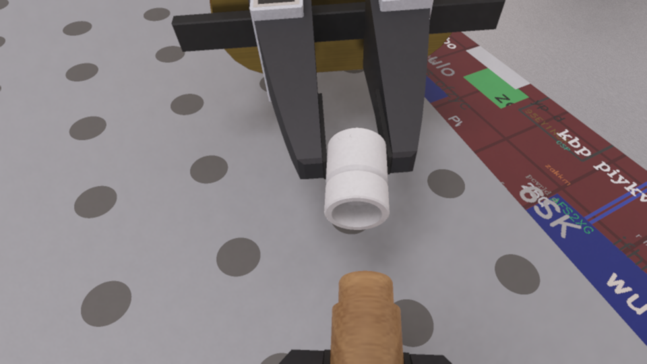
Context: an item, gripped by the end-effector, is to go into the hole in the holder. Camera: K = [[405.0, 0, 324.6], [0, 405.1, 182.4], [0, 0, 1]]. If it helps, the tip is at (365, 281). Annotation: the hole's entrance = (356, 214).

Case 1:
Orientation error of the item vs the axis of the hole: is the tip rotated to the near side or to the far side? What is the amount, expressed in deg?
0.0 deg
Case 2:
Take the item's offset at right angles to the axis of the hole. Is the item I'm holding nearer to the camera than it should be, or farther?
It's farther than it should be.
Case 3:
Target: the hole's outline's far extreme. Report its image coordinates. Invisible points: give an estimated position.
(356, 227)
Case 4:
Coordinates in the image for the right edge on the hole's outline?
(382, 214)
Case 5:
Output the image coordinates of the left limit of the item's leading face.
(340, 280)
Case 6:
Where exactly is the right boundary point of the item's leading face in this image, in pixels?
(391, 281)
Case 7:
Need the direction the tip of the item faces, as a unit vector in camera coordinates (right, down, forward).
[0.05, -0.82, 0.58]
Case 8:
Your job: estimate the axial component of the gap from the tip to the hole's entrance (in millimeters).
16.8 mm
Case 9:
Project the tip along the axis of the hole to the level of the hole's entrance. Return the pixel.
(364, 219)
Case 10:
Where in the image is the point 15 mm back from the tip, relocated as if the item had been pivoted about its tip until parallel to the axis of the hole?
(366, 347)
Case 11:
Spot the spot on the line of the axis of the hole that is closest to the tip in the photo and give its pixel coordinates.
(356, 277)
